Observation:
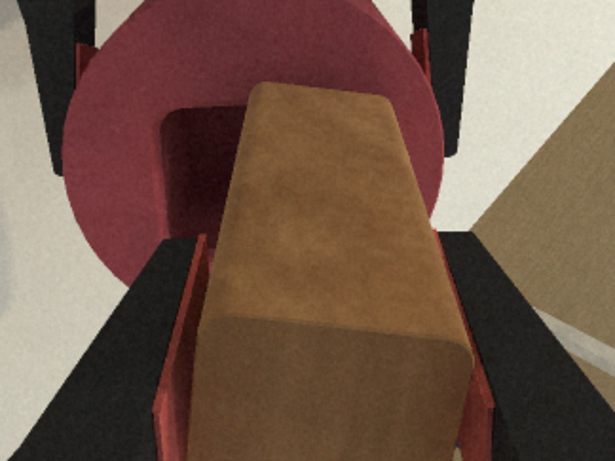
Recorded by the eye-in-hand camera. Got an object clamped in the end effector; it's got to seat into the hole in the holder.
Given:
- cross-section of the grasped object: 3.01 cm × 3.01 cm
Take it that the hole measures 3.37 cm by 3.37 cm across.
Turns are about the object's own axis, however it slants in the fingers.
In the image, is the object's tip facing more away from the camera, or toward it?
away
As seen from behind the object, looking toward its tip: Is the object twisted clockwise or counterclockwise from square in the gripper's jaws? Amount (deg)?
clockwise, 9 degrees
